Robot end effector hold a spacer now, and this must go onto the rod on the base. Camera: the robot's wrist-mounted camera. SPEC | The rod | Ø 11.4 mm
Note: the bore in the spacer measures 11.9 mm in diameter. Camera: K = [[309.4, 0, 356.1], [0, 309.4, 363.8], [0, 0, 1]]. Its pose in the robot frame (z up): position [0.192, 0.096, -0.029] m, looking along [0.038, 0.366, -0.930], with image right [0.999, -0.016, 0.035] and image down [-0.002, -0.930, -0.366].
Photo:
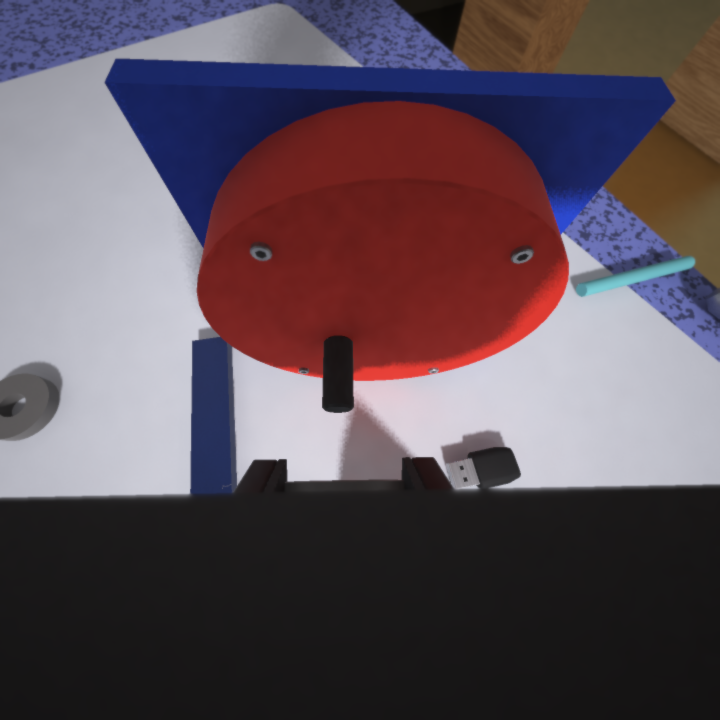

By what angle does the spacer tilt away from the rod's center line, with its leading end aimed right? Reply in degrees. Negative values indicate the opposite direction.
0
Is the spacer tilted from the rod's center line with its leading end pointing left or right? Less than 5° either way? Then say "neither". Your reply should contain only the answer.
neither
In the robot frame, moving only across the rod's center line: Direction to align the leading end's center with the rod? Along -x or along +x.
-x
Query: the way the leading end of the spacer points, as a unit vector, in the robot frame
[0.00, 1.00, 0.00]
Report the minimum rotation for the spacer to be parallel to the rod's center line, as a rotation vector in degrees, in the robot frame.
[0, 0, 0]
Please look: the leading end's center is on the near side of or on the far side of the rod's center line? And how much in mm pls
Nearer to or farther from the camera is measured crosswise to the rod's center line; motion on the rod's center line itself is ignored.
Near side, 17 mm
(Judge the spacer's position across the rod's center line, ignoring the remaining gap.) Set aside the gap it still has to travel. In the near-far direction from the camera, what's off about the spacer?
It's too near the camera.
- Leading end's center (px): [345, 481]
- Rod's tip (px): [337, 409]
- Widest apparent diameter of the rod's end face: 27 px
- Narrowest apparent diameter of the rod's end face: 6 px
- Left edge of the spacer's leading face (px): [285, 481]
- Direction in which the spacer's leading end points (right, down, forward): [-0.01, -0.93, 0.37]
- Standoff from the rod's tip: 24 mm
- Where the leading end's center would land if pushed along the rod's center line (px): [344, 397]
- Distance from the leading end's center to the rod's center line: 17 mm
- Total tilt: 0°
